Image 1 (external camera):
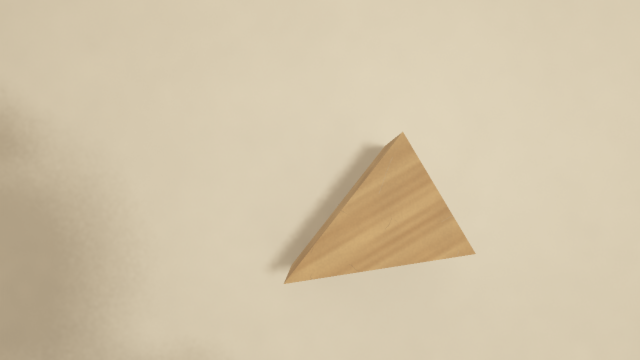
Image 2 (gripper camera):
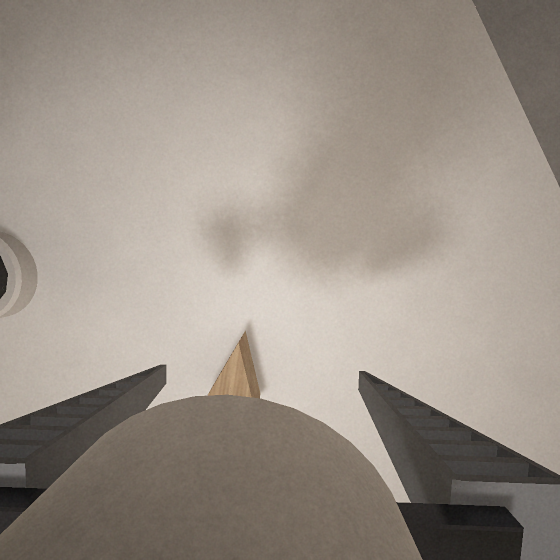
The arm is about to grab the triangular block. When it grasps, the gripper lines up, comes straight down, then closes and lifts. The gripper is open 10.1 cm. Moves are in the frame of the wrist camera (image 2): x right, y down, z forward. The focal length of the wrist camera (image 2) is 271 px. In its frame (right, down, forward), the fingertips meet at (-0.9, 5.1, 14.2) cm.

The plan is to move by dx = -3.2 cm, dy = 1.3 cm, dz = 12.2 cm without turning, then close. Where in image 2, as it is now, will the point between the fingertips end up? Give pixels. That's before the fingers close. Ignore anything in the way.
(237, 346)

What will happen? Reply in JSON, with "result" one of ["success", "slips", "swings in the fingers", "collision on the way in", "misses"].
{"result": "success"}

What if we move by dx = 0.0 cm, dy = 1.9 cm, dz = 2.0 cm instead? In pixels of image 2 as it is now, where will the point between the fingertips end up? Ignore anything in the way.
(264, 396)

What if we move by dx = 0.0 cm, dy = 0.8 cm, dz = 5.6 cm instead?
(267, 360)

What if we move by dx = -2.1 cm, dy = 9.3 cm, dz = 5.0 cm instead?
(236, 482)

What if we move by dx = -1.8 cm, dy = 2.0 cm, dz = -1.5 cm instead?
(222, 432)

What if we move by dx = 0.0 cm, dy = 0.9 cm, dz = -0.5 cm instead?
(261, 397)

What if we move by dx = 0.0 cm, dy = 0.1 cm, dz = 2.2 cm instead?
(264, 366)

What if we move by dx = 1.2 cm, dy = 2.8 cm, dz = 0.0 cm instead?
(285, 430)

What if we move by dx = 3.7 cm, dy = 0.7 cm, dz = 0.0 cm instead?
(332, 390)
